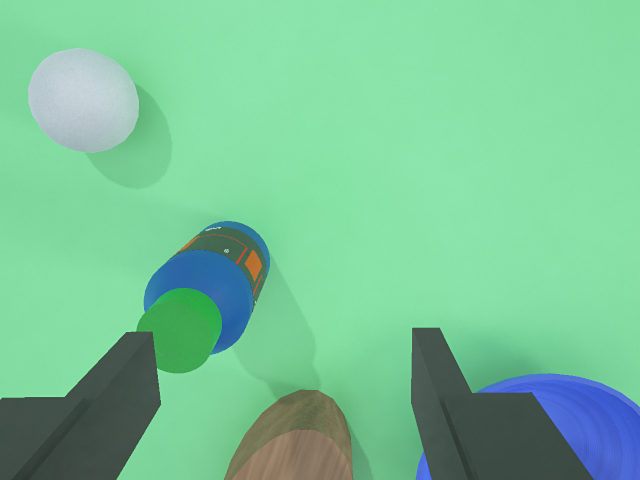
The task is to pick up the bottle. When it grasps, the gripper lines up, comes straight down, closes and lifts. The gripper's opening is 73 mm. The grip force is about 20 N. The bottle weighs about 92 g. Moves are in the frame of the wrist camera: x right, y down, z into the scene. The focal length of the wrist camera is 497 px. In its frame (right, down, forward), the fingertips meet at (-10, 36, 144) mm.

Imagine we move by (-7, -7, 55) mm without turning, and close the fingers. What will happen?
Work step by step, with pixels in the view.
Open fingertips: (185, 314) and (366, 312)
Their height above the table: 77 mm
Way in: a finger hits the bottle at (149, 313).
Answer: A finger hits the bottle on the way in.

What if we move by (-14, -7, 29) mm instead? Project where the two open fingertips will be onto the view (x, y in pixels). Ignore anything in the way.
(146, 325) and (355, 322)

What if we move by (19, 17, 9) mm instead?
(230, 412) and (467, 410)
